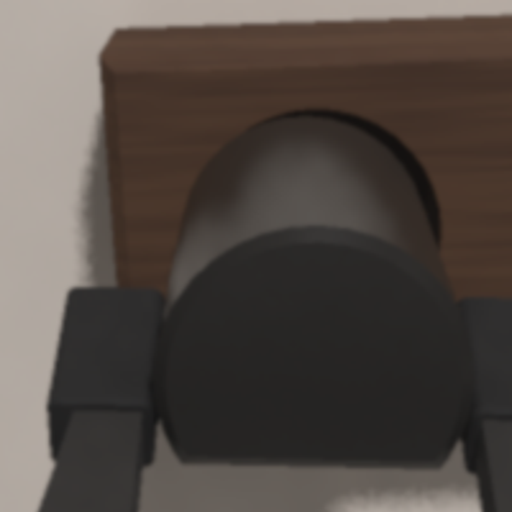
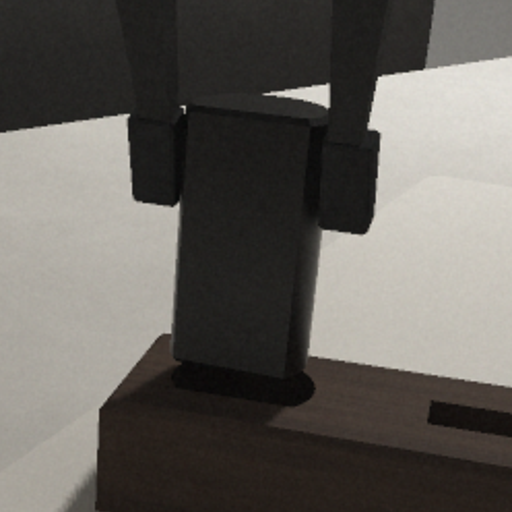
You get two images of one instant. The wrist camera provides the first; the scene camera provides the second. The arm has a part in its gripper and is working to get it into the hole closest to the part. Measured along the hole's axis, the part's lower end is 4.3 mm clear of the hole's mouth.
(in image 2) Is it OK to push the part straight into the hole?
Not yet. Turn the part 4° counterclockwise, as seen from its rear end. Shift the part 1 mm right and 1 mm closer to the camera. Then push it straight in.
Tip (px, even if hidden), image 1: [303, 236]
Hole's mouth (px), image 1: [316, 234]
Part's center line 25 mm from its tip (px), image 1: [308, 296]
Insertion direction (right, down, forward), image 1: [-0.04, -0.35, 0.94]
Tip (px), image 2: [238, 359]
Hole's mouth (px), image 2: [243, 381]
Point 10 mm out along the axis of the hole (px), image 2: [247, 337]
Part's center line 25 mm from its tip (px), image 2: [248, 245]
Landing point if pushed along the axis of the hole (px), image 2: [236, 378]
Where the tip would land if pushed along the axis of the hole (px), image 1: [302, 227]
